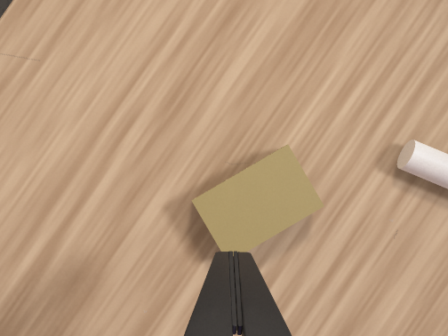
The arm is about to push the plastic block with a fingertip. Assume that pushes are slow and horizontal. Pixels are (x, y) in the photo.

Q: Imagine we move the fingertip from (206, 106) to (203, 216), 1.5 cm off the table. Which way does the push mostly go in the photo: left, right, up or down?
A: down

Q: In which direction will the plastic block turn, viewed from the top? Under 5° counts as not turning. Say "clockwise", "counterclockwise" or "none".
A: counterclockwise
